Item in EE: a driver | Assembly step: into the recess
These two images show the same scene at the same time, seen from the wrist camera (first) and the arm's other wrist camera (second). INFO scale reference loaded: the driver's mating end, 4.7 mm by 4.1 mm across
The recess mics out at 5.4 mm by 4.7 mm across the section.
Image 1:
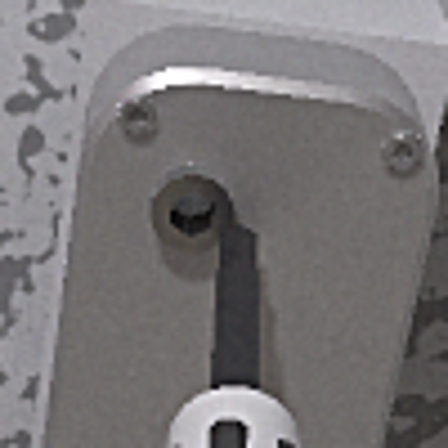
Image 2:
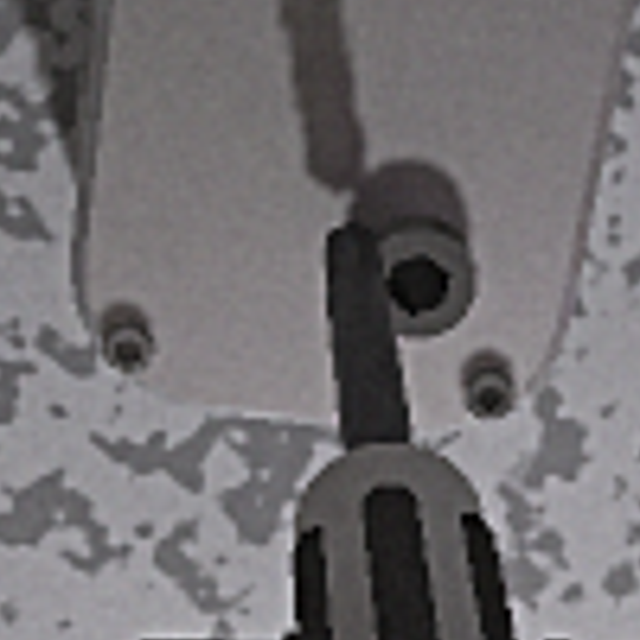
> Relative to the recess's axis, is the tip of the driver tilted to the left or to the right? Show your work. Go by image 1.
Tip at [238, 242]
30 mm back along its center line: [235, 361]
If it were straight, that would be at [249, 362]
The difference has a component of 13.0 px to the left
At about 10.45 px/mm, that's 13.0 / 10.45 = 1.2 mm
Its rear end leans asin(1.2 / 30) = 2° that way, so its tip points to the right
So: Right
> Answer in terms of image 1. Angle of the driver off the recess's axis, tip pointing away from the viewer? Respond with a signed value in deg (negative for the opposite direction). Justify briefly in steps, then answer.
If it were straight, the driver would be seen about 22° from end-on
It's seen about 22° from end-on
Its rear end leans 22 - 22 = 0°
So: 0
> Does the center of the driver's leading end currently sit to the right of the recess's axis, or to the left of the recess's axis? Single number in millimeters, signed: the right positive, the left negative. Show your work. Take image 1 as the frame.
Tip at [238, 242], recess at [192, 214]
Gap along the axis ≈ 0.2 mm
Pushed straight in, it lands at [238, 242]
Its miss has a component of 44.9 px to the right
Scale that way ≈ 9.18 px/mm
Offset = 44.9 / 9.18 = 4.9 mm
So: 4.9
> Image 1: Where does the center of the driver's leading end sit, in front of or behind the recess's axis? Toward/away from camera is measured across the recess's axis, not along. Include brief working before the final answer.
Image 1: tip at [238, 242], recess at [192, 214]
Image 2: tip at [351, 247], recess at [417, 285]
Let g be the gap along the axis, d the offset away from image 1's camera, and s the offset to the right in image 1
s ≈ 4.9 mm
In image 1 it looks 3.3 mm out along the axis: 0.37 g + 0.93 d - 0.03 s = 3.3
In image 2 it looks -3.3 mm out along the axis: 0.37 g - 0.93 d - 0.02 s = -3.3
Solving: g = 0.3 mm, d = 3.6 mm
So: Behind
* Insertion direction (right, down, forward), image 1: [0.04, -0.49, 0.87]
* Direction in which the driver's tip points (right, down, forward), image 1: [0.08, -0.48, 0.87]
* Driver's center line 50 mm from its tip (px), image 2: [391, 546]
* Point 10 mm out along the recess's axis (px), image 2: [421, 335]
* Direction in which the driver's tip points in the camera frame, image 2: [-0.01, -0.48, 0.88]
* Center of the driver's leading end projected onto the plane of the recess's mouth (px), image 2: [351, 246]
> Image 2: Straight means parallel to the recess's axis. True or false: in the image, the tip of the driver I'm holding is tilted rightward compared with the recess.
False
